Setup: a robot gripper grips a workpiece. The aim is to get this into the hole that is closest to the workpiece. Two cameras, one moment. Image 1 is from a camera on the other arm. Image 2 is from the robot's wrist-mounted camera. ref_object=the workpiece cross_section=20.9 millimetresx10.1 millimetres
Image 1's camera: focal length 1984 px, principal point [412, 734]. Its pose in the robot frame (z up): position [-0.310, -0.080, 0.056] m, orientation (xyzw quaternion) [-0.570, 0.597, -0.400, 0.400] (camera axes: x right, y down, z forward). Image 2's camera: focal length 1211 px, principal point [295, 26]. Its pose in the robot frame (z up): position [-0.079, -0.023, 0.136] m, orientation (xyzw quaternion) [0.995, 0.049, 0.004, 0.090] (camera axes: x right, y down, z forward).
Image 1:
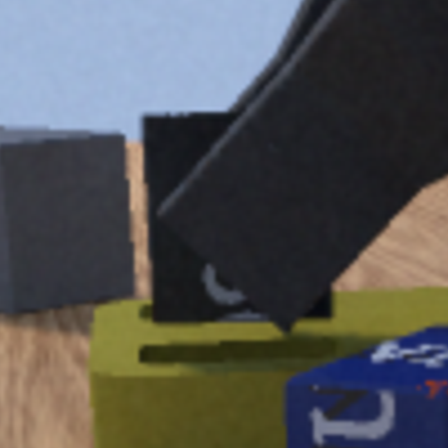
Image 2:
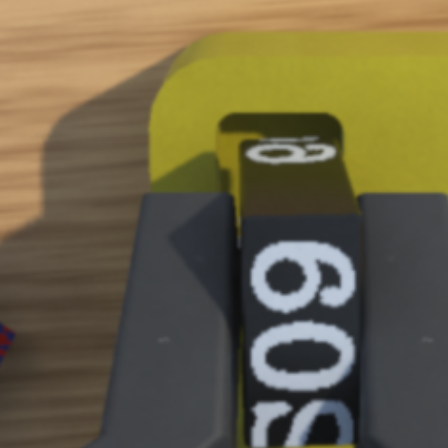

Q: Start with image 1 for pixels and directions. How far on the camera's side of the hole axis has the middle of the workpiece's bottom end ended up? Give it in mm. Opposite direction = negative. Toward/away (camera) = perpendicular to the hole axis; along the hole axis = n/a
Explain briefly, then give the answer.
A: Image 1: leading end at [242, 318], hole at [243, 350]
Image 2: leading end at [288, 236], hole at [279, 223]
Let g be the gap along the axis, d the offset away from image 1's camera, and s the offset to the right in image 1
s ≈ 0.1 mm
In image 1 it looks 3.7 mm out along the axis: 0.98 g + 0.17 d = 3.7
In image 2 it looks 0.9 mm across the axis (right is positive): 1.0 d = 0.9
Solving: g = 3.6 mm, d = 0.9 mm
So: -0.9
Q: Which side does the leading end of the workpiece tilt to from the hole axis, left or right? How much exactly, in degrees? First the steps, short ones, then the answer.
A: Leading end at [242, 318]
20 mm back along its center line: [234, 139]
If it were straight, that would be at [233, 140]
The difference has a component of 1.3 px right
At about 8.83 px/mm, that's 1.3 / 8.83 = 0.1 mm
Its rear end leans asin(0.1 / 20) = 0° that way
So: 0°
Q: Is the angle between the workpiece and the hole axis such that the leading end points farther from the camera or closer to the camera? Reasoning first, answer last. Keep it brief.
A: If it were straight, the workpiece would be seen about 81° from end-on
It's seen about 84° from end-on
Its rear end leans 84 - 81 = 3° farther from the camera, so its leading end points closer to the camera
So: Closer
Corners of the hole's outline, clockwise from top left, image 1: [139, 345], [340, 336], [351, 356], [139, 365]
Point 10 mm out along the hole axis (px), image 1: [238, 263]
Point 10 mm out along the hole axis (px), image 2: [278, 258]
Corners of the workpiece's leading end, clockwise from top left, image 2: [238, 138], [338, 137], [336, 330], [240, 332]
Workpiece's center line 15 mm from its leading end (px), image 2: [297, 295]
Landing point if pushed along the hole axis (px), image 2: [288, 224]
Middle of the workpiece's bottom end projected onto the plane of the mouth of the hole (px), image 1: [243, 349]
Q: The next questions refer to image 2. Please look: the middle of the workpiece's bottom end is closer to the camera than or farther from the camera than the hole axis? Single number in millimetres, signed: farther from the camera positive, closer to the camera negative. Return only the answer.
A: 0.1
